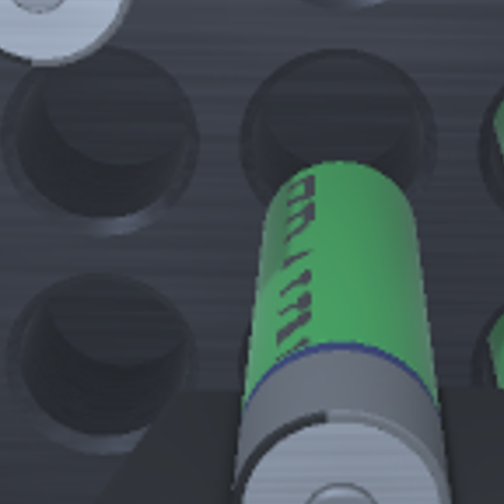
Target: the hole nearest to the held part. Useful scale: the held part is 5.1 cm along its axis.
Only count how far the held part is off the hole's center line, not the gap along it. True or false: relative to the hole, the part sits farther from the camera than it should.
True

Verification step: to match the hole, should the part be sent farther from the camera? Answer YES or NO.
NO

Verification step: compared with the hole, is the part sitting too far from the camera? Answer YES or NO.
YES
